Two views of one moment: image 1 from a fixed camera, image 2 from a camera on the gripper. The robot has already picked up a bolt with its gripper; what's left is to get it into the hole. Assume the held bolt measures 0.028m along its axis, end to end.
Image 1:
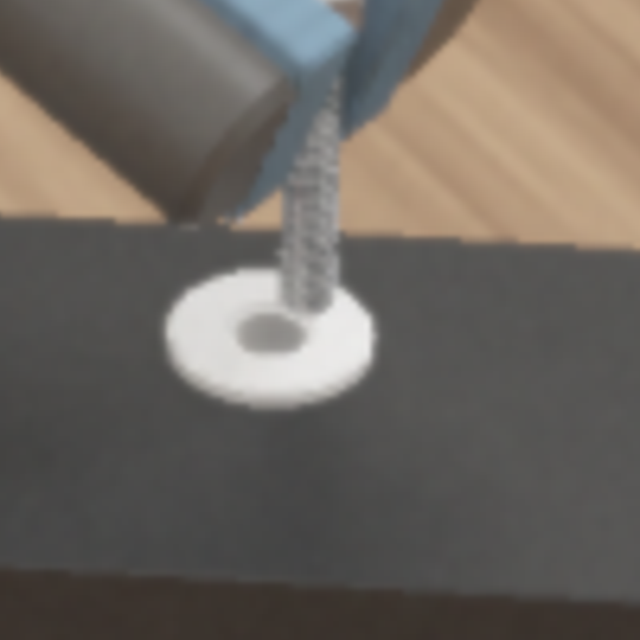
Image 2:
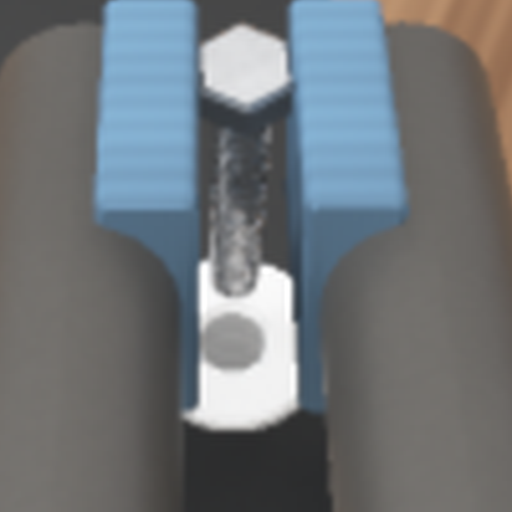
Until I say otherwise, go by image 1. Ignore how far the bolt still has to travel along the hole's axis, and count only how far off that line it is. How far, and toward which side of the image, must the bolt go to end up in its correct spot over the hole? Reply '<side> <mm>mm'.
left 2mm
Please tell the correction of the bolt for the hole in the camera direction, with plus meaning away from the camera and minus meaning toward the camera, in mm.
+2 mm
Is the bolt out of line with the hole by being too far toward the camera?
Yes
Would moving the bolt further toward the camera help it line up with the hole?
No
